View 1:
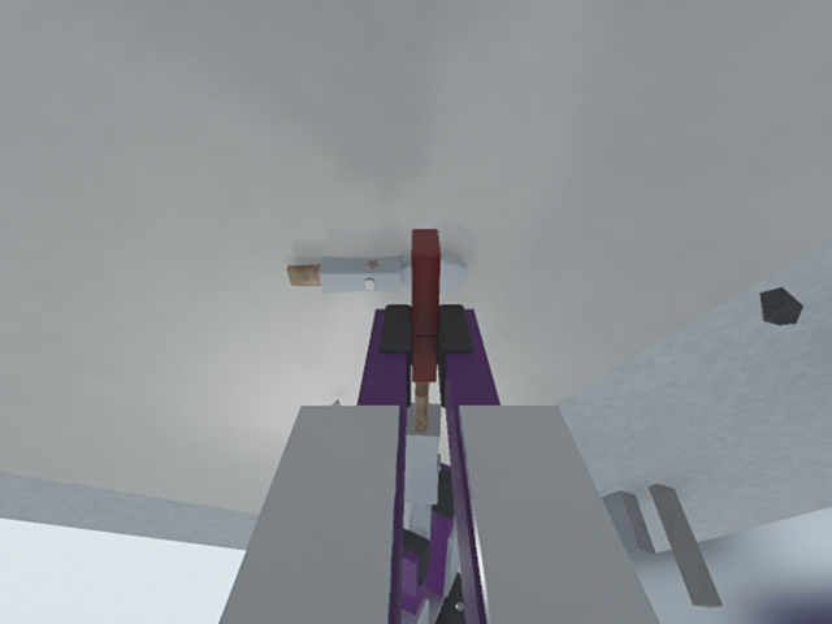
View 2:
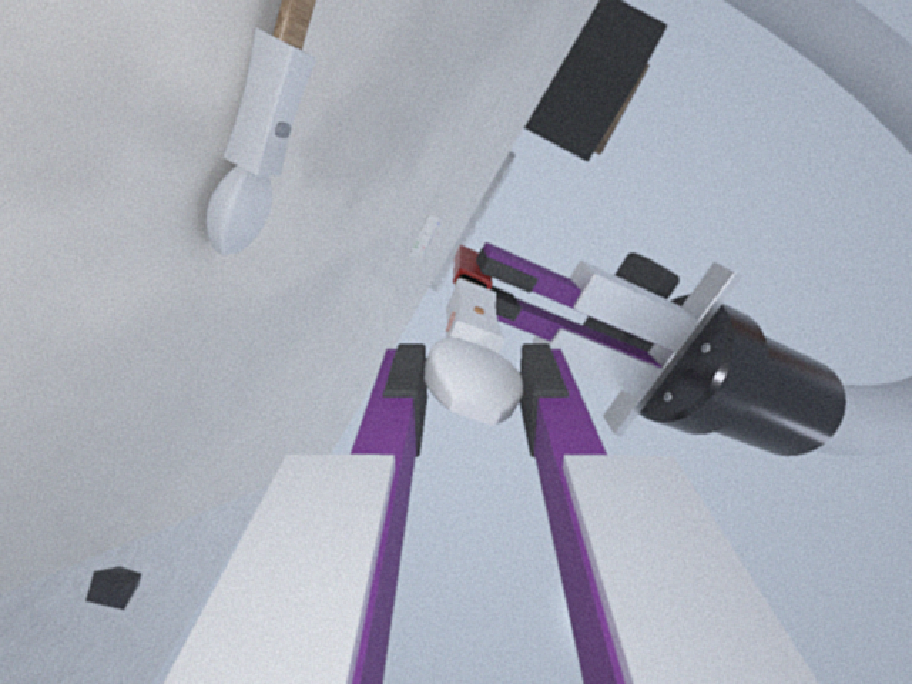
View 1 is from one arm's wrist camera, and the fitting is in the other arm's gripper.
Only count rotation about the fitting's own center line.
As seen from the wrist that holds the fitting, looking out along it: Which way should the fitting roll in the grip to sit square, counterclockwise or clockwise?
counterclockwise
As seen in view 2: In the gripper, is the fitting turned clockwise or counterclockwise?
clockwise
